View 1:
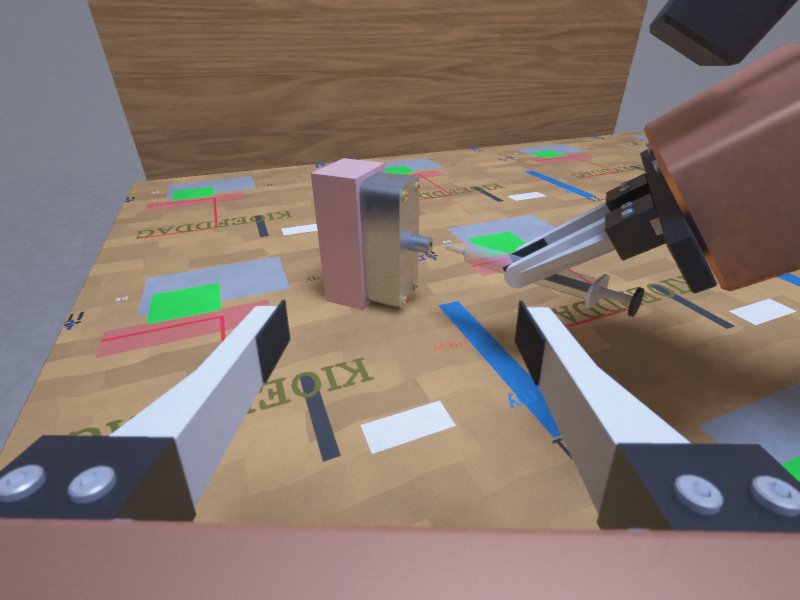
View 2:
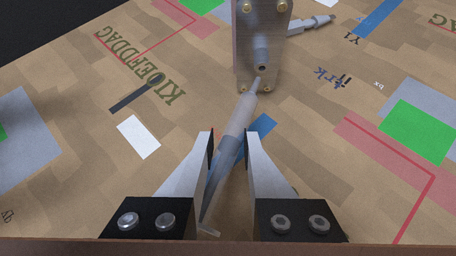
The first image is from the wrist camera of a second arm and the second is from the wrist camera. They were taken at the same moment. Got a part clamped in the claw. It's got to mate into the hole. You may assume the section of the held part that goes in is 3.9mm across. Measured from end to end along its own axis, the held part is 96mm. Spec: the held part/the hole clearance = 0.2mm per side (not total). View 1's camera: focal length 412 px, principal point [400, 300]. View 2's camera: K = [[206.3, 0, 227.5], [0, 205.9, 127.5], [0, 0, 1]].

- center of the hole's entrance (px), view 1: [430, 245]
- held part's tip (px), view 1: [446, 246]
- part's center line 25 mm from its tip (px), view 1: [486, 258]
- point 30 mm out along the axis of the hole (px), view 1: [483, 255]
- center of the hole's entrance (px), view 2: [262, 68]
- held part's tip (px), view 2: [258, 78]
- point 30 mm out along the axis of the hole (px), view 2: [265, 110]
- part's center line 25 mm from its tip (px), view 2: [243, 112]
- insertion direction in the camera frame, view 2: [0.02, -0.88, 0.47]
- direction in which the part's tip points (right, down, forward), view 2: [0.37, -0.79, 0.48]
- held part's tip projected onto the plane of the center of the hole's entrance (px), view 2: [257, 65]
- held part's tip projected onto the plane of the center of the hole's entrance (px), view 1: [428, 243]
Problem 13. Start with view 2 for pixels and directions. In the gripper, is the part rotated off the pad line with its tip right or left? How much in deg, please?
20° right
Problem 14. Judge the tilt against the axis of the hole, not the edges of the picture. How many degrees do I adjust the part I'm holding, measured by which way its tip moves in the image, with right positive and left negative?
-20°
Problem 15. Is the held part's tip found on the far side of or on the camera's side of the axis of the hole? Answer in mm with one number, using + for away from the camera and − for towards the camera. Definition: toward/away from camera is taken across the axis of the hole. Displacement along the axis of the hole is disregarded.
-3.0
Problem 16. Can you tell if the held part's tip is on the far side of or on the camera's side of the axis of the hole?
camera's side
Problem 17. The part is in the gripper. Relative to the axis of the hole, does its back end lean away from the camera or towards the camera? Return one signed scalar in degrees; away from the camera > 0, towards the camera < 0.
-7
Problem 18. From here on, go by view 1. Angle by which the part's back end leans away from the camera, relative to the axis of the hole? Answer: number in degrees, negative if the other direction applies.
-20
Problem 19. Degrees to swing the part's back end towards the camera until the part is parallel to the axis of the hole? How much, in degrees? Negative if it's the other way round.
-20
